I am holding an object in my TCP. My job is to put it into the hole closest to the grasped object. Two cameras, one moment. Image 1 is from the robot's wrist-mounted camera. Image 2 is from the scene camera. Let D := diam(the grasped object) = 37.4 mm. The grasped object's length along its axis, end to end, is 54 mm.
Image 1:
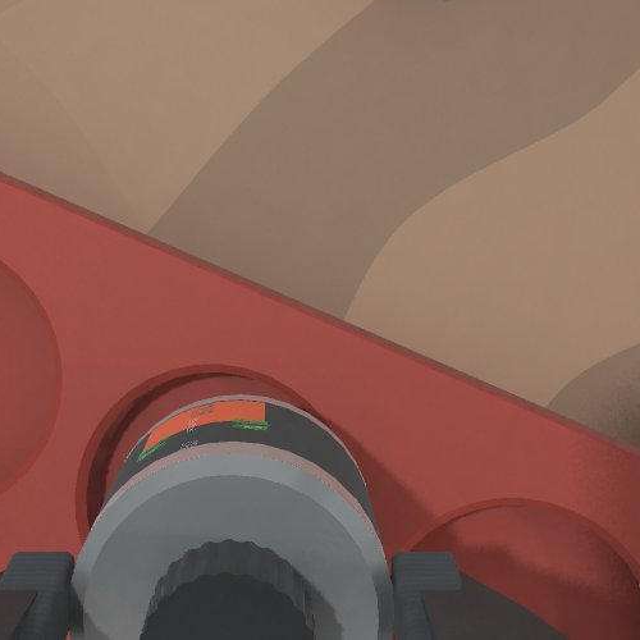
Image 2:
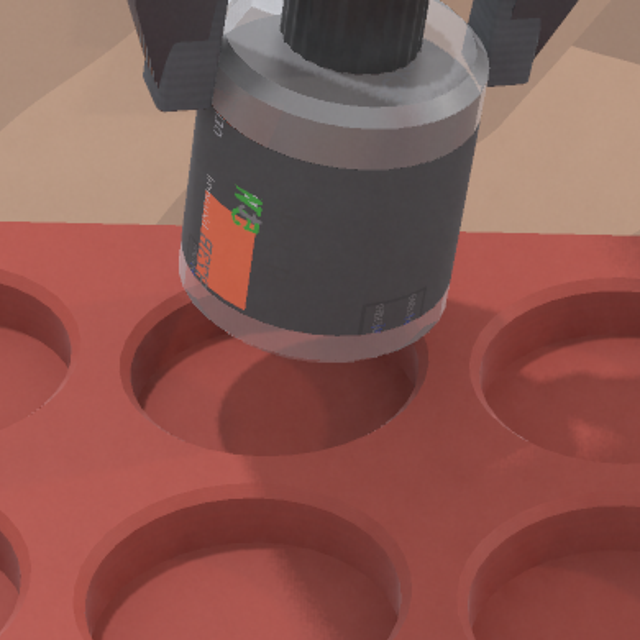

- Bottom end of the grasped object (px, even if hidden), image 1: [240, 520]
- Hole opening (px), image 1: [213, 506]
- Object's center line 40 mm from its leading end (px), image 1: [231, 615]
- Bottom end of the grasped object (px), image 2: [312, 288]
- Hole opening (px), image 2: [274, 359]
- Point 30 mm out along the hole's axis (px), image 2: [266, 182]
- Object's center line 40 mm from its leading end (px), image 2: [349, 45]
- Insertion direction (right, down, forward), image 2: [-0.03, 0.78, 0.62]
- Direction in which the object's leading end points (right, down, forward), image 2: [-0.18, 0.77, 0.61]
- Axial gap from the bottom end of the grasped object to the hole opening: 10.7 mm
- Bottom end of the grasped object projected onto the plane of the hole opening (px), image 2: [314, 349]
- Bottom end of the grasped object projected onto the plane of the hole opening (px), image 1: [252, 506]
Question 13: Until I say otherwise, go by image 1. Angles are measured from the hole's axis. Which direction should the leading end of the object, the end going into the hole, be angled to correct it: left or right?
right
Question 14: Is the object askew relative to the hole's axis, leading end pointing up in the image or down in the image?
Up
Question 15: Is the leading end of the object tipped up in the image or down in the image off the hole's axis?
Up
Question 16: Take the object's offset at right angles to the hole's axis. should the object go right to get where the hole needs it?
no
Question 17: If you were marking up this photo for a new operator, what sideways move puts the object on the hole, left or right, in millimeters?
Left, 5.9 mm
